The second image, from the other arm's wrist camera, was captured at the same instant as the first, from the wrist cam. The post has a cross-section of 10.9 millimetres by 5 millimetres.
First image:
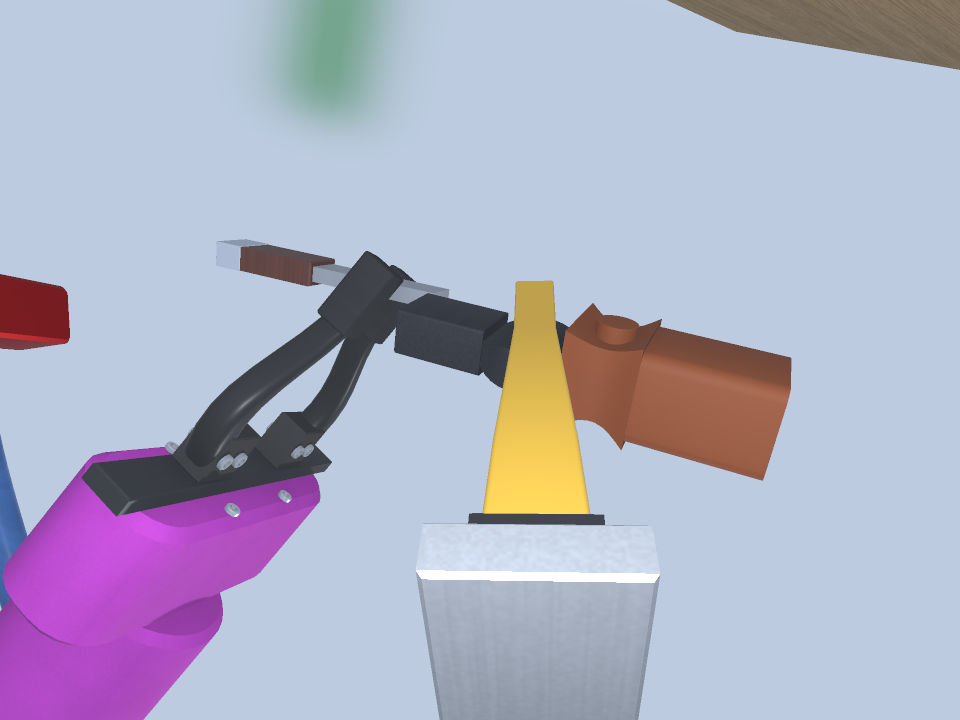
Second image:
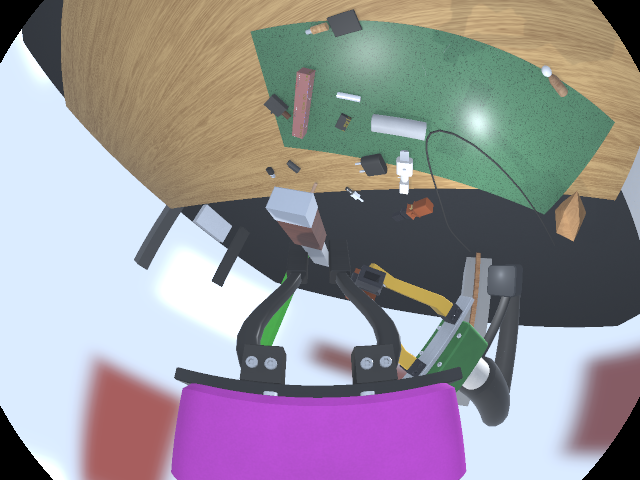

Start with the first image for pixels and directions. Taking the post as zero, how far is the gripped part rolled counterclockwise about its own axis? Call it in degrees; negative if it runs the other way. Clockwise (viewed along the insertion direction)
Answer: 6
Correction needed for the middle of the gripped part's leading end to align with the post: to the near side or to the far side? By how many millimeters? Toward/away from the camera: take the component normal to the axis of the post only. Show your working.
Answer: The first image: leading end at [411, 321], post at [440, 299]
The second image: leading end at [372, 276], post at [322, 261]
Let g be the gap along the axis, d the offset away from the first image's camera, and s the offset downward in the first image
s ≈ 8.3 mm
In the first image it looks -6.4 mm out along the axis: 0.9 g + 0.44 d - 0.01 s = -6.4
In the second image it looks 24.9 mm across the axis (right is positive): -0.86 d - 0.52 s = 24.9
Solving: g = 9.6 mm, d = -34.0 mm
=> 34.0 mm to the far side
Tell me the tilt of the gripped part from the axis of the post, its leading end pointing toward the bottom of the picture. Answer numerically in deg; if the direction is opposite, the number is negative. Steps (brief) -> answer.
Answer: Leading end at [411, 321]
50 mm back along its center line: [592, 369]
If it were straight, that would be at [590, 365]
The difference has a component of 3.8 px toward the bottom of the picture
At about 4.1 px/mm, that's 3.8 / 4.1 = 0.9 mm
Its back end leans asin(0.9 / 50) = 1° that way, so its leading end points toward the top of the picture
=> -1
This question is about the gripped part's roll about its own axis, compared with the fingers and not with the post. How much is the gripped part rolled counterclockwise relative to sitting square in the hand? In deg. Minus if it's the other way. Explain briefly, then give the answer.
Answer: Across its leading end, its midline runs from [409, 343] to [413, 300]
Square in the fingers, that would run from [412, 340] to [410, 302]
So it's rolled about 17° clockwise
=> -17
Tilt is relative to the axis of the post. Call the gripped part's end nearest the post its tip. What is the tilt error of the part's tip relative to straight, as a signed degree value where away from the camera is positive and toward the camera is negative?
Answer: -4°
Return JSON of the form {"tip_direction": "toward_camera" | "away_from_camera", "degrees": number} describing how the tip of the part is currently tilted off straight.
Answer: {"tip_direction": "toward_camera", "degrees": 4}
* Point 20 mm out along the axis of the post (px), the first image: [498, 312]
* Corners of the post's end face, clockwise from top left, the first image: [433, 293], [449, 289], [447, 304], [431, 309]
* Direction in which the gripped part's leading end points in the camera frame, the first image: [-0.92, -0.25, 0.30]
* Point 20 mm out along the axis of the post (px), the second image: [326, 267]
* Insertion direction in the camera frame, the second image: [-0.15, -0.35, -0.92]
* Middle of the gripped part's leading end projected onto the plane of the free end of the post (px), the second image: [373, 274]
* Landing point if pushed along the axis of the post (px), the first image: [380, 314]
